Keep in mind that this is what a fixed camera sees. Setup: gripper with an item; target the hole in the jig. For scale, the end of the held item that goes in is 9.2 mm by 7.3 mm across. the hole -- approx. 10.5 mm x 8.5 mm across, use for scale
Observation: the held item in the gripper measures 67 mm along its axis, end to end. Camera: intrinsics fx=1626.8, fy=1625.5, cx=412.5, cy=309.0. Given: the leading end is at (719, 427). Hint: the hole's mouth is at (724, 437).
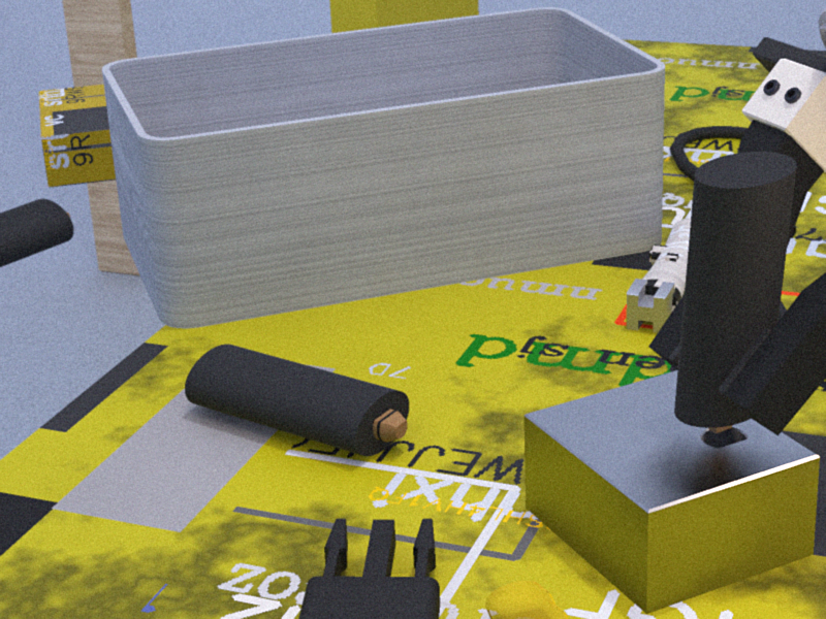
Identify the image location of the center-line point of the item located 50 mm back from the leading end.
(739, 238)

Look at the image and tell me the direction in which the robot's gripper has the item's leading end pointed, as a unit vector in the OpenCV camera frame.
[0.00, 0.88, 0.48]

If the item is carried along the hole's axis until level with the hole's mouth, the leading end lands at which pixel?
(719, 439)

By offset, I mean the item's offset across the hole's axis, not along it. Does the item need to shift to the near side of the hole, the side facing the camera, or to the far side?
far

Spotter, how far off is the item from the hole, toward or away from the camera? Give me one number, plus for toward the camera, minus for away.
+1.0 mm

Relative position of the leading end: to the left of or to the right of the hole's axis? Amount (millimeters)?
left, 1.2 mm

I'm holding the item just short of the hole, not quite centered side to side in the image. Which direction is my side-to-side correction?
Rightward.

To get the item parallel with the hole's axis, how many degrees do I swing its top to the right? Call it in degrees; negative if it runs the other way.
-3

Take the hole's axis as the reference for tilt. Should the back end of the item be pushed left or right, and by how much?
Left, 3°

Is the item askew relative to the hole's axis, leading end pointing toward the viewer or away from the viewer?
away

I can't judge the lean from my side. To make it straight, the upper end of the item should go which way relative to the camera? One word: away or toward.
away

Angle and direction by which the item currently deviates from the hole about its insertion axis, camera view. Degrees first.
5° counterclockwise

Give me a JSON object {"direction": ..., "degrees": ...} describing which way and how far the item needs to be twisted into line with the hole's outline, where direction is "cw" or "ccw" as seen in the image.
{"direction": "cw", "degrees": 5}
